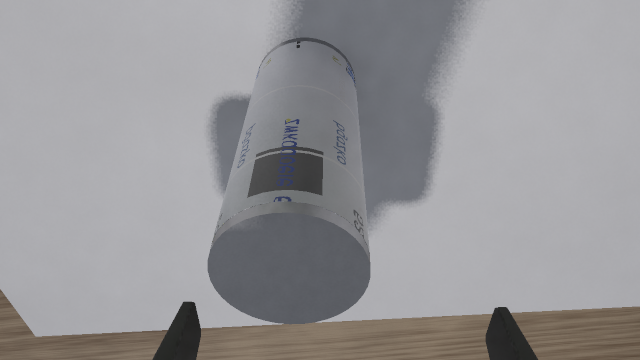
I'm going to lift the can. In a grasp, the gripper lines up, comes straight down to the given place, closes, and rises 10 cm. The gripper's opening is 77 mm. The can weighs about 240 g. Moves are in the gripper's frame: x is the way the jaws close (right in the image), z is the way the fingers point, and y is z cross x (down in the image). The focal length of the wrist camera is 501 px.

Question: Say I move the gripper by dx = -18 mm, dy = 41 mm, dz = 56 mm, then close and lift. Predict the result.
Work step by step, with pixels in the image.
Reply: Open fingertips: [197, 264] and [388, 268]
Their height above the table: 105 mm
Way in: clear.
The fingers overlap it by 29 mm from their tips.
They meet a corner or a slope.
That's too steep for friction to hold.
Answer: It slips out as the fingers close.

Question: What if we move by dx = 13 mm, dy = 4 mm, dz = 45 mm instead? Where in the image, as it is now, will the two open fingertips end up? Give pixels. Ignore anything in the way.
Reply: [265, 215] and [492, 219]

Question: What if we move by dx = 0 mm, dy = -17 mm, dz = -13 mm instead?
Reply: [175, 315] and [519, 322]

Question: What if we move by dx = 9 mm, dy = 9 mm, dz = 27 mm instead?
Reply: [248, 265] and [491, 270]
